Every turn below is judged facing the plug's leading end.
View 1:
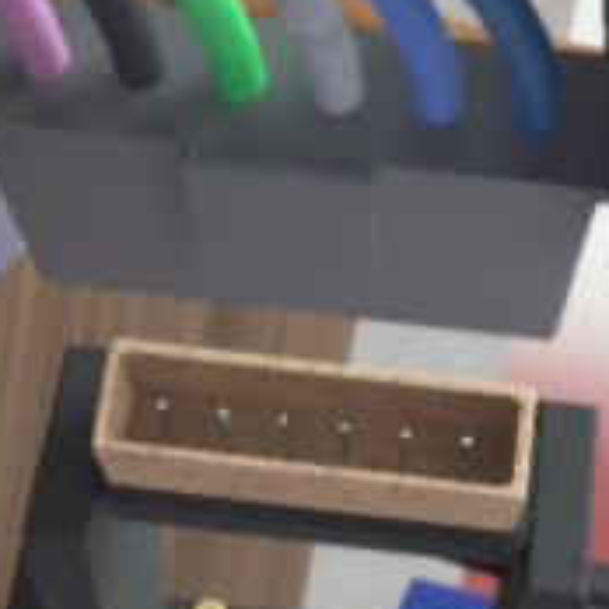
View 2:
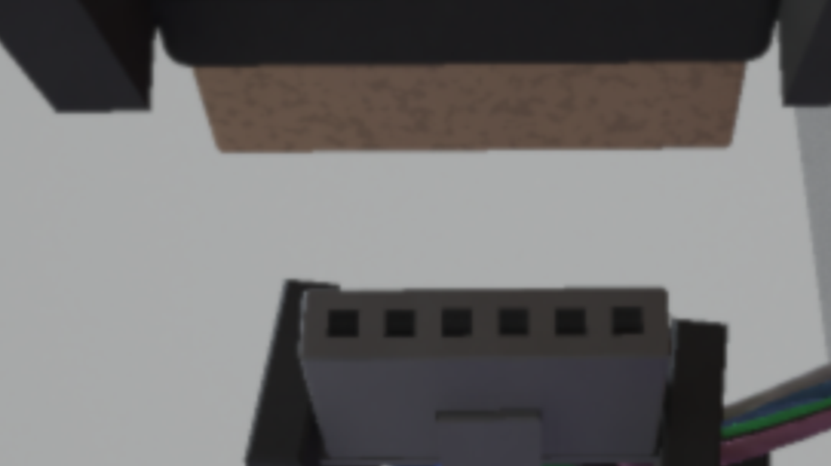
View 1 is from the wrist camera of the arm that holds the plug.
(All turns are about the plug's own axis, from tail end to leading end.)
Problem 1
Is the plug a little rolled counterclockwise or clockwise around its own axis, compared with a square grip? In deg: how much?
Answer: Counterclockwise, 7°

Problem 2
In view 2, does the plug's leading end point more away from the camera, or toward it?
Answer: Toward

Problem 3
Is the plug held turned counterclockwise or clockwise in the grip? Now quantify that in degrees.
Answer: Counterclockwise, 7°
